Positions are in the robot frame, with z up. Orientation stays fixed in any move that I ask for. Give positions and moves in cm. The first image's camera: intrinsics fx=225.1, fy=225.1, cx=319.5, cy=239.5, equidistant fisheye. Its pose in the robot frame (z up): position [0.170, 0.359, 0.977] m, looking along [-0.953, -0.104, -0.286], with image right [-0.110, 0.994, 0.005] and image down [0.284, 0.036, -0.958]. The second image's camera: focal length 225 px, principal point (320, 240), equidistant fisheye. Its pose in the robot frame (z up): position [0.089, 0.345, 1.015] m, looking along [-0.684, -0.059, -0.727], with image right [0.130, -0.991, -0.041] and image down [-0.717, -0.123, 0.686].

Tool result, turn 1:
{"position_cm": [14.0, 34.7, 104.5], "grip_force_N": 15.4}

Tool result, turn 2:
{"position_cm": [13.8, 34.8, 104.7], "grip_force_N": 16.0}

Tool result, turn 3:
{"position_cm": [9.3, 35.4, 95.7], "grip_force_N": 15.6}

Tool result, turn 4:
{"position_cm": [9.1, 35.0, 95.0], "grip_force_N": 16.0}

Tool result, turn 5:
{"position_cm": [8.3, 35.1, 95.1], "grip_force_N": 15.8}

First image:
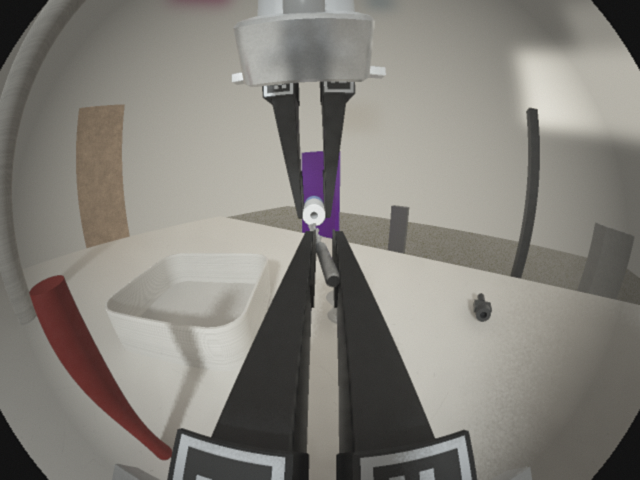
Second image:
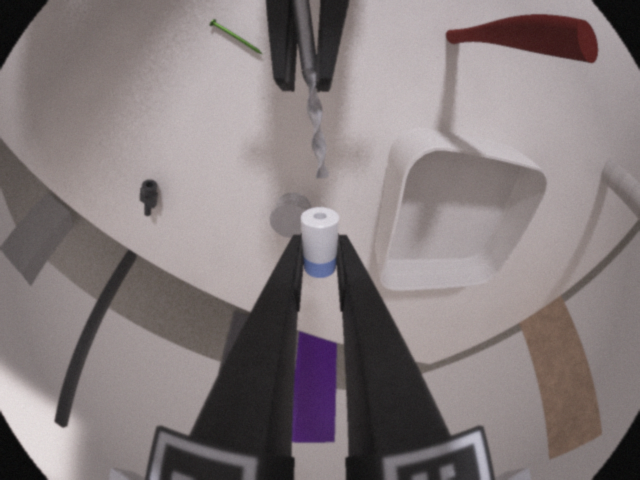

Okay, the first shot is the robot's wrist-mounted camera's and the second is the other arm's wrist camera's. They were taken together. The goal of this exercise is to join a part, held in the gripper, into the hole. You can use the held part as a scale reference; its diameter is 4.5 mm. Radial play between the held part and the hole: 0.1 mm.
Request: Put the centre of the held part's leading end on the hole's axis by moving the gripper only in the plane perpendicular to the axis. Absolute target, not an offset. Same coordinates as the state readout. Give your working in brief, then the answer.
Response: Now at [8.3, 35.1, 95.1]
Move by [0.0, 0.1, 0.1]
x: 8.3 + 0.0 = 8.3
y: 35.1 + 0.1 = 35.2
z: 95.1 + 0.1 = 95.2
Final answer: [8.3, 35.2, 95.2]
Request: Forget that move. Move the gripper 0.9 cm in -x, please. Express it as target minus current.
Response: [-0.9, 0.0, 0.0]
